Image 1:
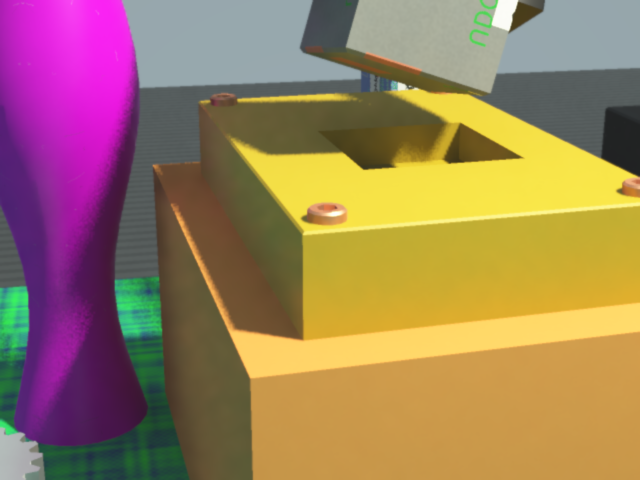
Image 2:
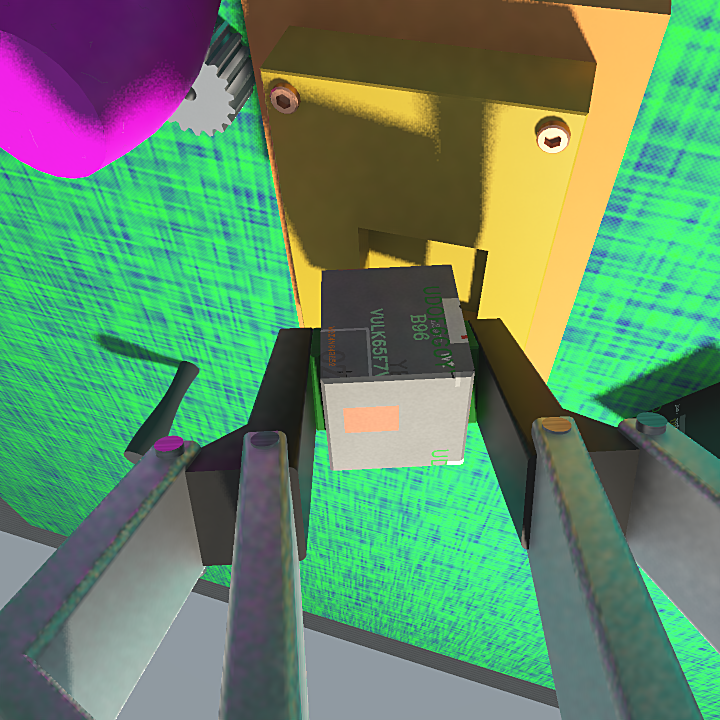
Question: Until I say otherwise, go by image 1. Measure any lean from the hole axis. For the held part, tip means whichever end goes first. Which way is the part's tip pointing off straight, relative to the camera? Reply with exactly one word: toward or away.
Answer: toward
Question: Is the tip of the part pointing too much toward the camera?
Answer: Yes
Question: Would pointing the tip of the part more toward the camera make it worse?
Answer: Yes
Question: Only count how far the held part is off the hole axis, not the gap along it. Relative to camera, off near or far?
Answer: Far
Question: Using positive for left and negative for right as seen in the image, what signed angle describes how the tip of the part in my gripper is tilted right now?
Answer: 15°
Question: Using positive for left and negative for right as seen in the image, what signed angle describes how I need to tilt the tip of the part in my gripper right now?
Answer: -15°
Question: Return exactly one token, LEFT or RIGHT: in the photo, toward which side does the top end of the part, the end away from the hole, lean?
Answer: RIGHT
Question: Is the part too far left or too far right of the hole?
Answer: left
